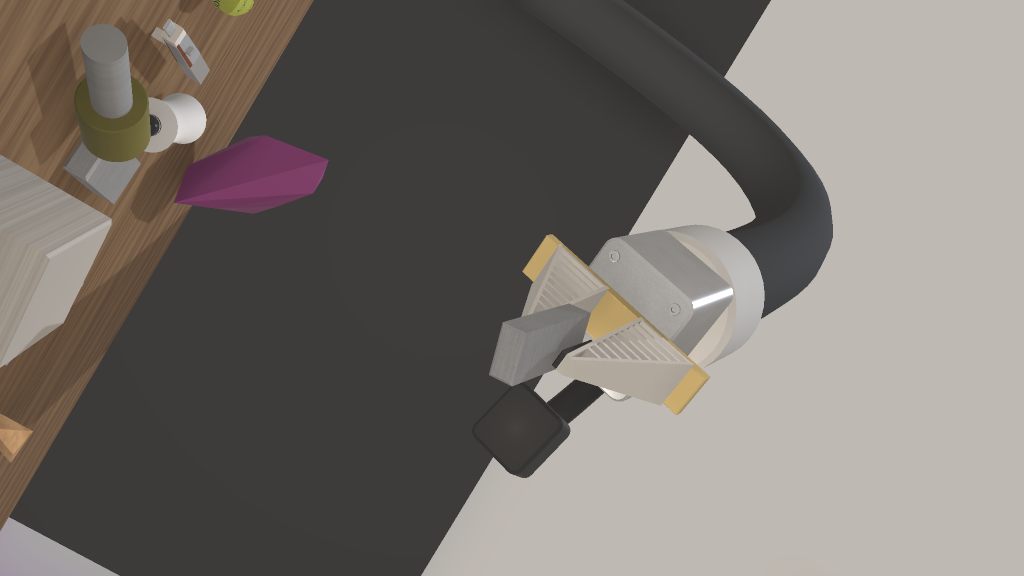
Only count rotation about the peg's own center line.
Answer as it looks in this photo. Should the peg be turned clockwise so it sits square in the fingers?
yes
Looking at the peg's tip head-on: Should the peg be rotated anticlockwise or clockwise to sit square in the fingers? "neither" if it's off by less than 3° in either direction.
clockwise
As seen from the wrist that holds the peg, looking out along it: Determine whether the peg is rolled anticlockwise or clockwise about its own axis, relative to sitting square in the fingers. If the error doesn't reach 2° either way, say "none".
clockwise
